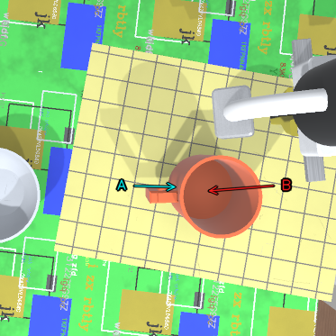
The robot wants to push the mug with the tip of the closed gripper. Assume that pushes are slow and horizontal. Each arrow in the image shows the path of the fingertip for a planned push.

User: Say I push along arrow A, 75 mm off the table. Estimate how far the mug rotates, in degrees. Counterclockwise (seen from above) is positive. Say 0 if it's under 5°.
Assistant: 0
